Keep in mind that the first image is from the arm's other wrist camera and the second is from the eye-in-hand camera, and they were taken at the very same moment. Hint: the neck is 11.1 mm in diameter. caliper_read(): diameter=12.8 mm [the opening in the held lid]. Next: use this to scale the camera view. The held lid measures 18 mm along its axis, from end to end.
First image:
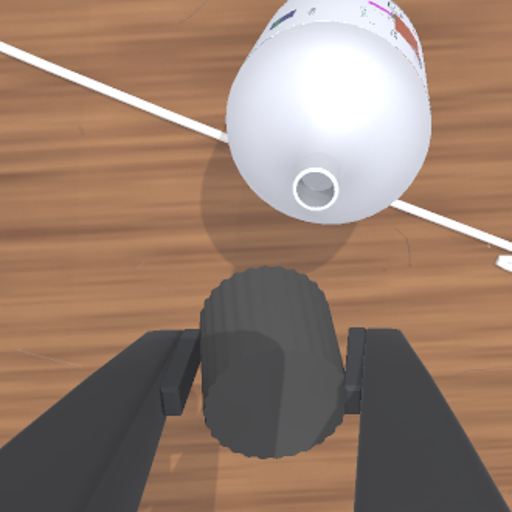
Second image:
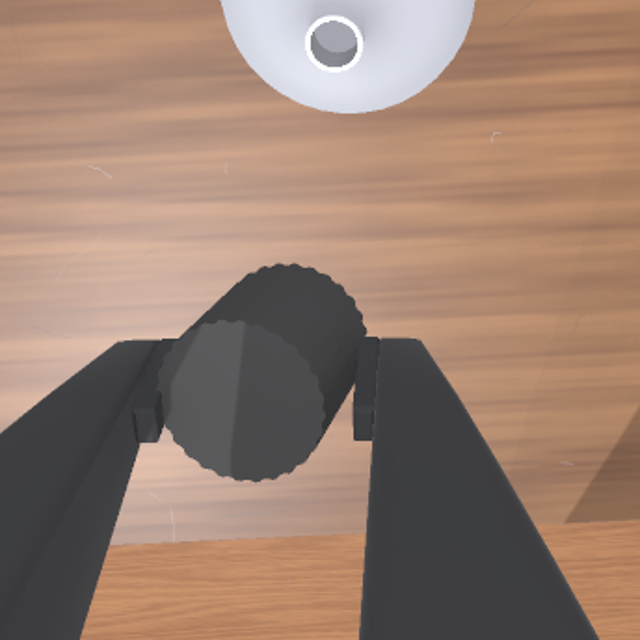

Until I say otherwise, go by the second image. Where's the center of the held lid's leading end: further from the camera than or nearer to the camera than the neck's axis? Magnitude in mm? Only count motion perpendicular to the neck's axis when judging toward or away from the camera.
13 mm further
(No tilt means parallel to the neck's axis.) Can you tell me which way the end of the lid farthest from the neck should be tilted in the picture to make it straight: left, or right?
Right
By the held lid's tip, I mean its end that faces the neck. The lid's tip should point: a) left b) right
a
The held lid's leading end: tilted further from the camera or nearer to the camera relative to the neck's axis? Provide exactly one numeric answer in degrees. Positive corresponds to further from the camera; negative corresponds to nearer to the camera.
5
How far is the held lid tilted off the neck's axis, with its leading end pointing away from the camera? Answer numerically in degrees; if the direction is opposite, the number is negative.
5
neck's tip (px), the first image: (315, 189)
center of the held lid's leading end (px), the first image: (265, 319)
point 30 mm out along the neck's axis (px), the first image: (304, 243)
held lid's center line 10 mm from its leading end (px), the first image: (271, 363)
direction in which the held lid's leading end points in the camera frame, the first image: [-0.21, -0.52, 0.83]
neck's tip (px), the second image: (333, 44)
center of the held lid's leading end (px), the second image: (293, 336)
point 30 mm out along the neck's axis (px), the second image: (321, 92)
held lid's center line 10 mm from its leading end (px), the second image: (265, 370)
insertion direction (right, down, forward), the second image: [-0.01, -0.41, 0.91]
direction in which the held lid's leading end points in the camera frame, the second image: [0.19, -0.28, 0.94]
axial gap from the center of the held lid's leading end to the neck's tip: 84 mm
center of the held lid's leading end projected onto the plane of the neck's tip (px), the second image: (336, 112)
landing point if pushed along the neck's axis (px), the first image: (312, 135)
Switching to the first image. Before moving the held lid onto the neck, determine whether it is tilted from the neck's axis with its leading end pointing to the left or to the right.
left
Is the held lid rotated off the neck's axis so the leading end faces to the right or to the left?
left
